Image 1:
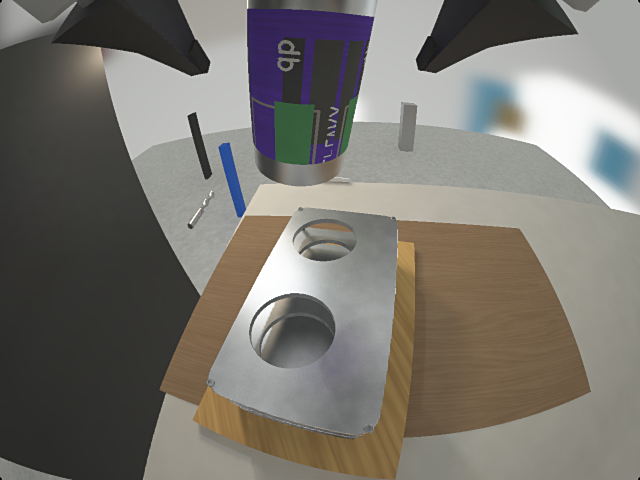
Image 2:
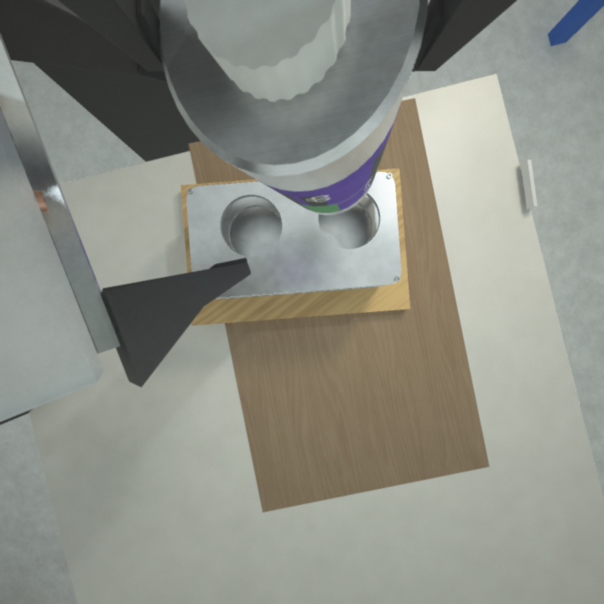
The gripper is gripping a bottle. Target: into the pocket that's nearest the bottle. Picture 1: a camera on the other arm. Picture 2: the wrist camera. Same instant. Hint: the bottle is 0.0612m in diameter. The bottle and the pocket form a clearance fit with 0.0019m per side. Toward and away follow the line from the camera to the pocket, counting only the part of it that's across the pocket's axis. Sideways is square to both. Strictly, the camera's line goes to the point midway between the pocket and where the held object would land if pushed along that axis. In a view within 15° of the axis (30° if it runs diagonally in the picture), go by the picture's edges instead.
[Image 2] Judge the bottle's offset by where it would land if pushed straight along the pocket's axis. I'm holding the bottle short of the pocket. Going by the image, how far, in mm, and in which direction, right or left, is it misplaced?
29.8 mm, left
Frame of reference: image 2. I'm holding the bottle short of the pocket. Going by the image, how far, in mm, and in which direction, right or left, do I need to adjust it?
29.8 mm, right
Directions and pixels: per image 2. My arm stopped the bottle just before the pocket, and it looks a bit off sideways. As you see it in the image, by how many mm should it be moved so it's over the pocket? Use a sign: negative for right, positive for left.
-29.8 mm
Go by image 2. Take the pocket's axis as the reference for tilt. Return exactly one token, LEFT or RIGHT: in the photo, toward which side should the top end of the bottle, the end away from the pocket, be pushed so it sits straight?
RIGHT
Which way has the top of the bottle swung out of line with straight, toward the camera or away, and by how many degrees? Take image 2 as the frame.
Toward the camera, 16°
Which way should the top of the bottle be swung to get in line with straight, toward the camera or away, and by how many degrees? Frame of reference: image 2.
Away from the camera, 16°
